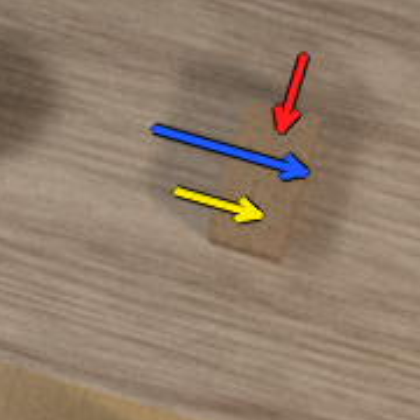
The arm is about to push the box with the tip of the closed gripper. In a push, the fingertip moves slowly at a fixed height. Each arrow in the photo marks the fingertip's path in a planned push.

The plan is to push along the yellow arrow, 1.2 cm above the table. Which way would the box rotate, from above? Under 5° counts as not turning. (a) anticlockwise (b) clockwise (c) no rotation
a
